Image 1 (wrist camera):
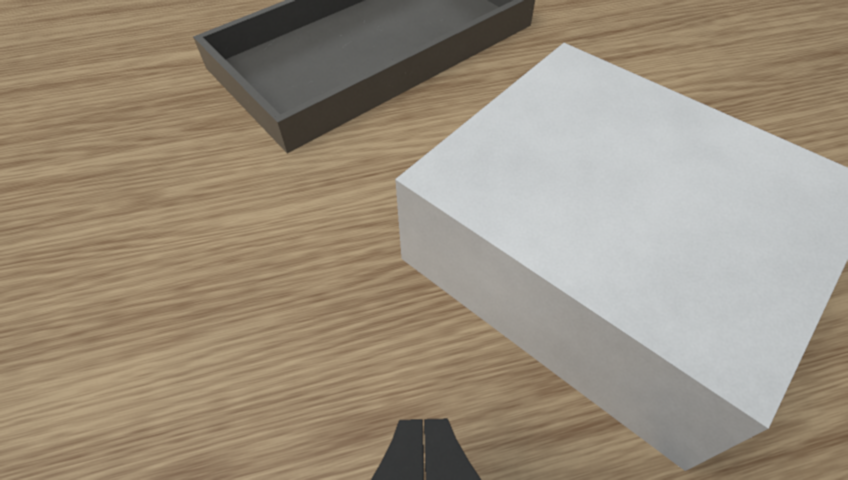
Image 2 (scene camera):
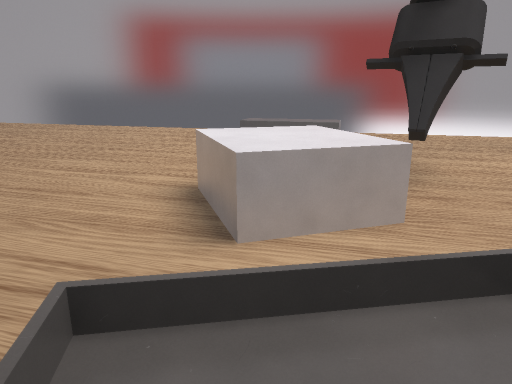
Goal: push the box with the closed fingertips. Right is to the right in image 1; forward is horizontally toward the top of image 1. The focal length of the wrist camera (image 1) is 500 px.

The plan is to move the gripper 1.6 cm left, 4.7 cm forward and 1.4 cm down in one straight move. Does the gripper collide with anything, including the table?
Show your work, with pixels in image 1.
Path of the gripper's tip: [424, 445] to [377, 309]
Height above the table: 4.6 cm to 3.2 cm
Nothing is in the way.
Answer: No

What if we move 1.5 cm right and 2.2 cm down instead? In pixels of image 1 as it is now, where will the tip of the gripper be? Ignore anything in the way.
[476, 464]

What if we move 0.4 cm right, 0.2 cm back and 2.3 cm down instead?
[438, 472]

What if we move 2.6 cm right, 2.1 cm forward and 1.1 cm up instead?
[521, 351]

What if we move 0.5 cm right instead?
[445, 445]

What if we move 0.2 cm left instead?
[416, 445]

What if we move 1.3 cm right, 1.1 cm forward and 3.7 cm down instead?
[464, 439]

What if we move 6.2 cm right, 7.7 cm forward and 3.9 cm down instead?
[573, 273]
